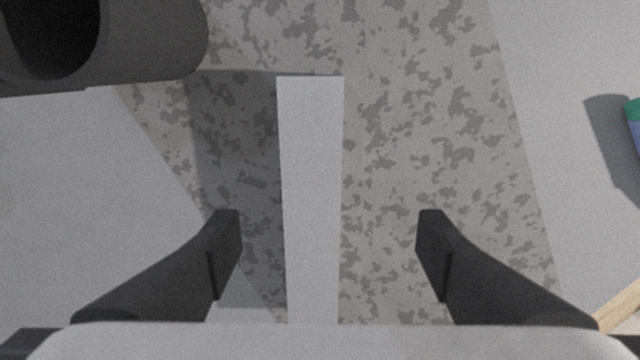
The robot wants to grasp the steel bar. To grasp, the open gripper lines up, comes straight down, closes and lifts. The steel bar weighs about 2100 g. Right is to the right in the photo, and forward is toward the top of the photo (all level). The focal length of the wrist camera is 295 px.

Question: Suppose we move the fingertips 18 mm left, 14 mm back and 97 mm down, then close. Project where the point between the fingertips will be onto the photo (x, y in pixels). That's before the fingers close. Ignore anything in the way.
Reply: (302, 177)

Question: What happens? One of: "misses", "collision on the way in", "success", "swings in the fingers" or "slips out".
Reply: swings in the fingers

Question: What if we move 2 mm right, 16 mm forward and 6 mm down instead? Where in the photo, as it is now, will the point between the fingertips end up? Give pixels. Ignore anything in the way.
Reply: (332, 188)

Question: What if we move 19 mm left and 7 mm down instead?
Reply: (282, 222)

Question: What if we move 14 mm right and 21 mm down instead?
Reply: (358, 207)

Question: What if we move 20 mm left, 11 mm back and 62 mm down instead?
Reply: (294, 193)

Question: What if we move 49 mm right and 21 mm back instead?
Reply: (446, 276)

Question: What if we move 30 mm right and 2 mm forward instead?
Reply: (405, 226)

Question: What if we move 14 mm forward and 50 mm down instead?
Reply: (328, 160)

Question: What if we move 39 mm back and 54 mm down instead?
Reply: (327, 241)
